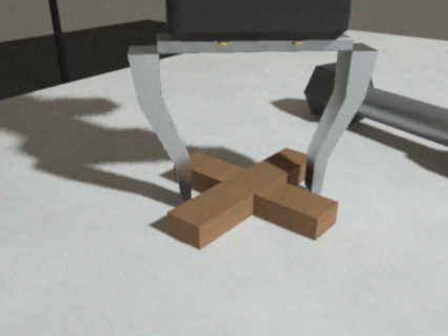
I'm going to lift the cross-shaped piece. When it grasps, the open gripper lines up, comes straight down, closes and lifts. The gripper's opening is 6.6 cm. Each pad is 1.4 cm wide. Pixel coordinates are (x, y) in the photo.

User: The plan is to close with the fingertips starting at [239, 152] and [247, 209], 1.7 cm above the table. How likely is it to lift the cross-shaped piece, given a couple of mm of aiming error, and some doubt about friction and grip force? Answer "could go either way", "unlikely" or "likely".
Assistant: unlikely
